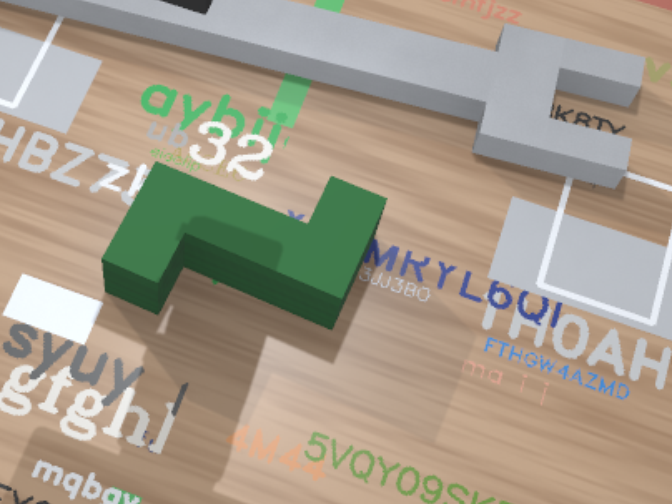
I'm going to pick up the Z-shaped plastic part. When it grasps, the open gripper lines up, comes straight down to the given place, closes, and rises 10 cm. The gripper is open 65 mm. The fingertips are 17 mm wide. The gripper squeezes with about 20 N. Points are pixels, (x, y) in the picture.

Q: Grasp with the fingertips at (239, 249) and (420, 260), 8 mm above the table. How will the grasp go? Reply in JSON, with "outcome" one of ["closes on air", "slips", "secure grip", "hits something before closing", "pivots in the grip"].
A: {"outcome": "hits something before closing"}
